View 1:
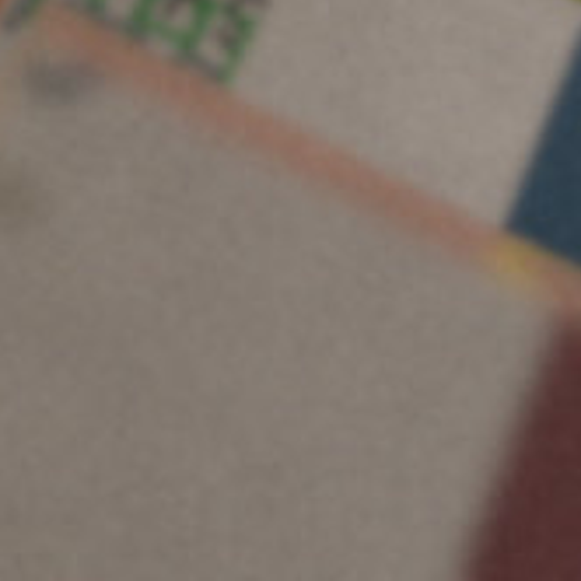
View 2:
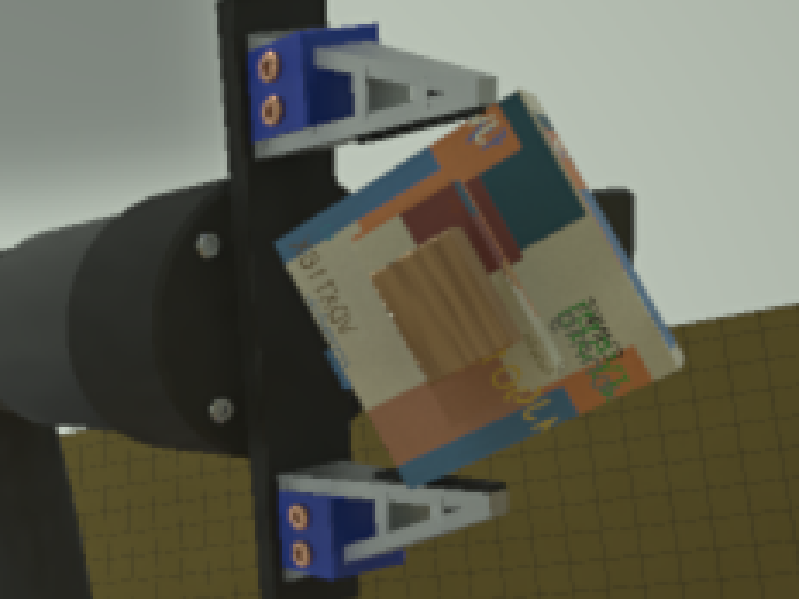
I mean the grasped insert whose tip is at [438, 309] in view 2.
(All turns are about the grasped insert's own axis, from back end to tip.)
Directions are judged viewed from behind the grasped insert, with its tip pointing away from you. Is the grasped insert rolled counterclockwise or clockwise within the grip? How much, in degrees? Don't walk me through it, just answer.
24 degrees clockwise

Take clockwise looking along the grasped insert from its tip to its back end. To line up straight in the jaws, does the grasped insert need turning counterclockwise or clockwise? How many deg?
24 degrees clockwise
